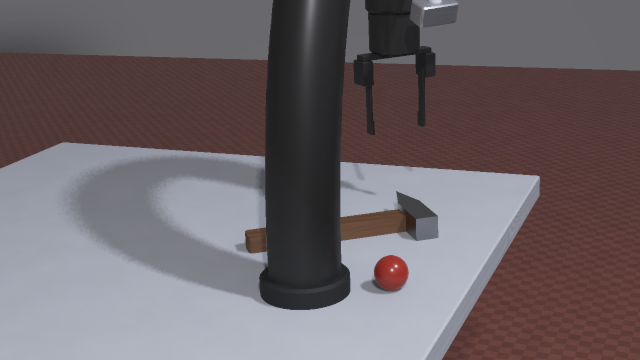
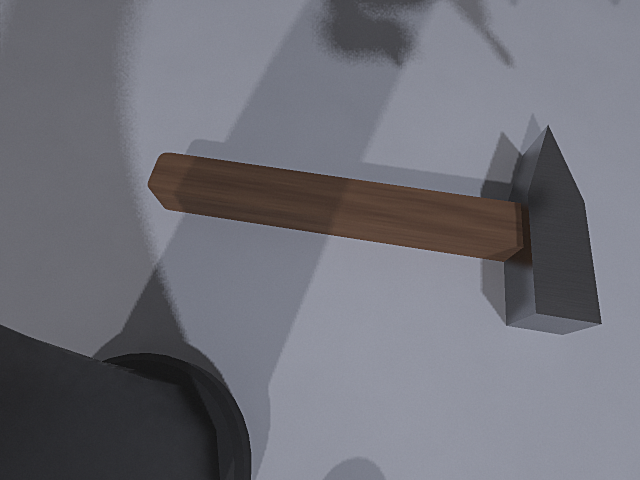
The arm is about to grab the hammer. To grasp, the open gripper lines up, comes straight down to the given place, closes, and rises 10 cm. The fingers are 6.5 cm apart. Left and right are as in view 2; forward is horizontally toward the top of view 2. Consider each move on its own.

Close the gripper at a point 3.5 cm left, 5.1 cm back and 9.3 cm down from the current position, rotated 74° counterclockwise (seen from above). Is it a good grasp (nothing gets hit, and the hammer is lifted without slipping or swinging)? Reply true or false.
true

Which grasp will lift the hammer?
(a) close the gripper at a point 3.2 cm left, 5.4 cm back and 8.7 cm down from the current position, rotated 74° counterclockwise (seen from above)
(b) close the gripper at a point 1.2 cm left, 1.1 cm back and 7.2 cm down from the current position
(a)

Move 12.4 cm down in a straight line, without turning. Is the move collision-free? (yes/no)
no

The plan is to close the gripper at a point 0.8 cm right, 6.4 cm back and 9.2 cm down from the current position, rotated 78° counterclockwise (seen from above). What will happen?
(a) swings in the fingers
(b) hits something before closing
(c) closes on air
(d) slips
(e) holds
c

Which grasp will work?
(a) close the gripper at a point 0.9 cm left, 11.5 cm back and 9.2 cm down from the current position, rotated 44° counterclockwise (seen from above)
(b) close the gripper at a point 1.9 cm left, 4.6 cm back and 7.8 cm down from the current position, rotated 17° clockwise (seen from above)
(b)
